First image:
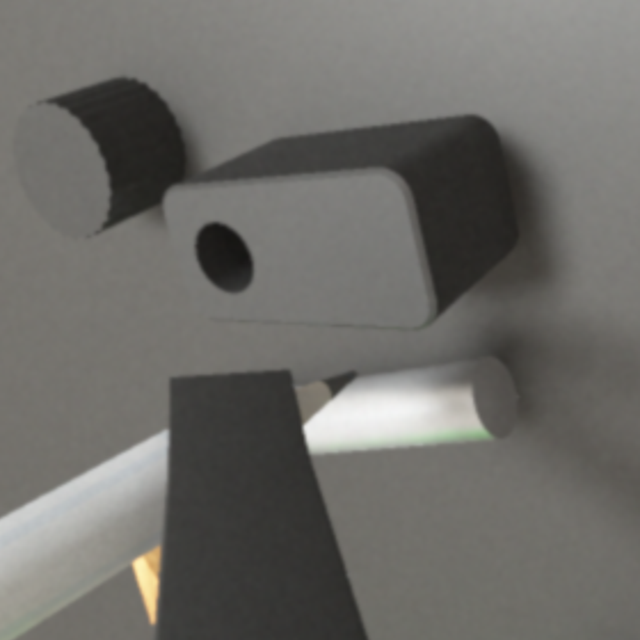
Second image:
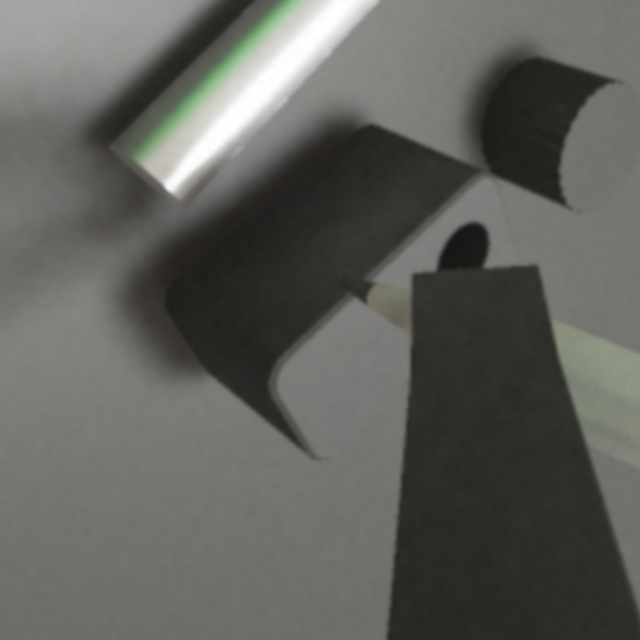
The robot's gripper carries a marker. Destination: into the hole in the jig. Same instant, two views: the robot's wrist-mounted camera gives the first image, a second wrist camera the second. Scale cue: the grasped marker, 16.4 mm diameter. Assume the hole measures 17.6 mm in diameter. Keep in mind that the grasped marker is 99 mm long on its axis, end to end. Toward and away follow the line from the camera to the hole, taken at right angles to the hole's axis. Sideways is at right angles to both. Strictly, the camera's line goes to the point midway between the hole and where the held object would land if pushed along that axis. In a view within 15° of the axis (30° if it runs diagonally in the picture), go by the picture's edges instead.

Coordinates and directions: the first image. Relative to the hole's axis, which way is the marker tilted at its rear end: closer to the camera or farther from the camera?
Farther
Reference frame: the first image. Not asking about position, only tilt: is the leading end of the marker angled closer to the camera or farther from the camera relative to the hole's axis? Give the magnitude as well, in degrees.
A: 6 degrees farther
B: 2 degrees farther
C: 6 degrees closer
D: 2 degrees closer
C
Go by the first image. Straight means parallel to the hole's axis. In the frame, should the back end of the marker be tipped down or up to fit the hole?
down
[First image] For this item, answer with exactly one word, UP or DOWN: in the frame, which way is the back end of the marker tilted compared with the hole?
UP
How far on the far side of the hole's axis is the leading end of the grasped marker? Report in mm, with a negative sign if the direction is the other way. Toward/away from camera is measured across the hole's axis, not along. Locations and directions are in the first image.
-15.4
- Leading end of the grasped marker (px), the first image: (354, 373)
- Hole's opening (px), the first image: (223, 258)
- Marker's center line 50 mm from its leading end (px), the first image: (163, 485)
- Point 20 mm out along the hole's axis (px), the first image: (163, 293)
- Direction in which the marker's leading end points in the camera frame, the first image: [0.72, -0.27, 0.64]
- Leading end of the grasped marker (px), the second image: (337, 279)
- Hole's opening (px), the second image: (464, 257)
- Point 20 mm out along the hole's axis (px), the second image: (529, 291)
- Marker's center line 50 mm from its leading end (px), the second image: (557, 374)
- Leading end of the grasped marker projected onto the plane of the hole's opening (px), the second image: (328, 274)
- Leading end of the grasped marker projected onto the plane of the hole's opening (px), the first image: (361, 368)
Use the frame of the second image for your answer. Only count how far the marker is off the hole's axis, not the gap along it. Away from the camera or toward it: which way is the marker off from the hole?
toward
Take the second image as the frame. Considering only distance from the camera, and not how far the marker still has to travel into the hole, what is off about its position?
It is too close to the camera
